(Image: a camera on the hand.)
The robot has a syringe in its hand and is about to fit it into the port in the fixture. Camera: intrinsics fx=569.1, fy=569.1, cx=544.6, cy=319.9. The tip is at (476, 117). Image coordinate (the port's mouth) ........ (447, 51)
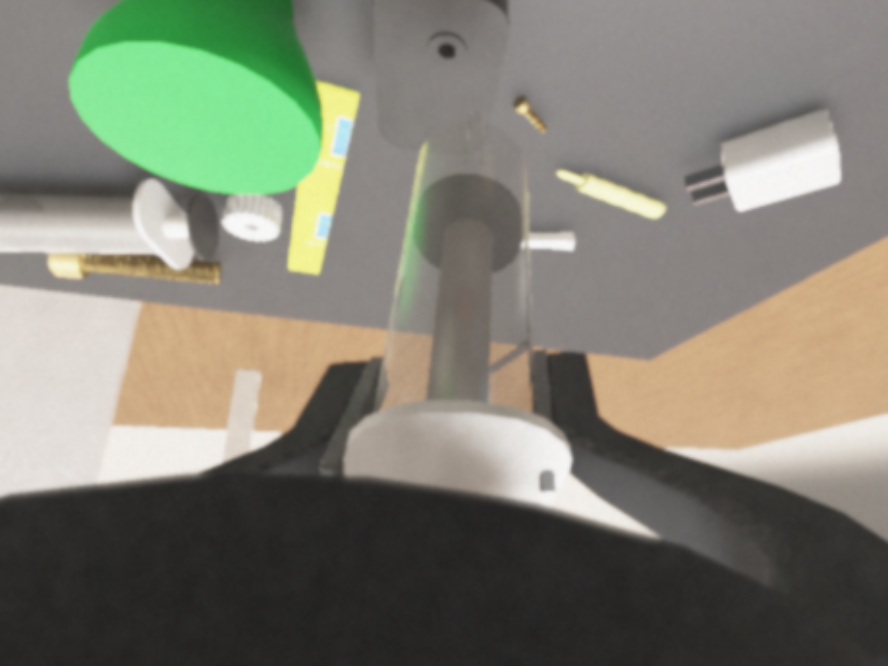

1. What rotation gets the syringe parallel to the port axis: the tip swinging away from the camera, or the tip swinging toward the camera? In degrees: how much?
18.5° toward
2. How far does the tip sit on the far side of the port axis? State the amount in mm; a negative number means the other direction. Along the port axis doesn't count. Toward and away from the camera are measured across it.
-1.6
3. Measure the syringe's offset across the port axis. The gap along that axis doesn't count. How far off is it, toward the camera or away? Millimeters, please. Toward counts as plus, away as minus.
+1.6 mm
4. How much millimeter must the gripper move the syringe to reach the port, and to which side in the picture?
7.6 mm to the left
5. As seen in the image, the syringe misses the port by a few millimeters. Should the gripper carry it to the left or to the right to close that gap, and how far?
To the left, 7.6 mm
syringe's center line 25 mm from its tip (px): (472, 176)
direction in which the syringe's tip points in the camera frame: [-0.04, -0.75, 0.66]
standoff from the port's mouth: 22.7 mm
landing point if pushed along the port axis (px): (476, 48)
